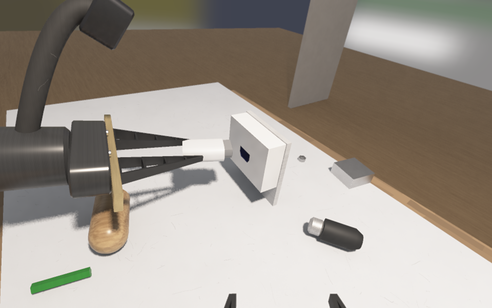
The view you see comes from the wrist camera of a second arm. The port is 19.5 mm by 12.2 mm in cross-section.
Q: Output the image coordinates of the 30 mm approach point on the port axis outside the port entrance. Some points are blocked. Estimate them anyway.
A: (219,161)

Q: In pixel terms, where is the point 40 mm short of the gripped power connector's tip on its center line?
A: (191,150)

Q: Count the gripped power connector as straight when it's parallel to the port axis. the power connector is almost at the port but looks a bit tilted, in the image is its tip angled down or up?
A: its tip is angled down.

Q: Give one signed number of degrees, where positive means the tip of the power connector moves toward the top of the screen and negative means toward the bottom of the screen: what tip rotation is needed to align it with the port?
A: 12

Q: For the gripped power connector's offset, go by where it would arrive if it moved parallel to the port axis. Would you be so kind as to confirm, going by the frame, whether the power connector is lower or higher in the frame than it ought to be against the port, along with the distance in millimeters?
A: Higher, 9.1 mm

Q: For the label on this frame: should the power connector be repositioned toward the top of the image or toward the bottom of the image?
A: Bottom

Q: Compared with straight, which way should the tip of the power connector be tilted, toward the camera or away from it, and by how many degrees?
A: Away from the camera, 16°

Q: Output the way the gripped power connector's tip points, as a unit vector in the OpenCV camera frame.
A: [0.98, -0.04, 0.21]

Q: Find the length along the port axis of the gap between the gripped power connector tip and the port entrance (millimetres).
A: 16.1 mm

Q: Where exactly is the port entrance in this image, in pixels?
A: (244,154)

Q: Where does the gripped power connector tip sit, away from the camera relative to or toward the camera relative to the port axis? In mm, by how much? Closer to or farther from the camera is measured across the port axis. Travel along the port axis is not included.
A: Can't tell exactly from this view: probably between 10.0 mm toward and 1.0 mm away. I'd look again from closer, or from another side.

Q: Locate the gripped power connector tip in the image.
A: (231,149)
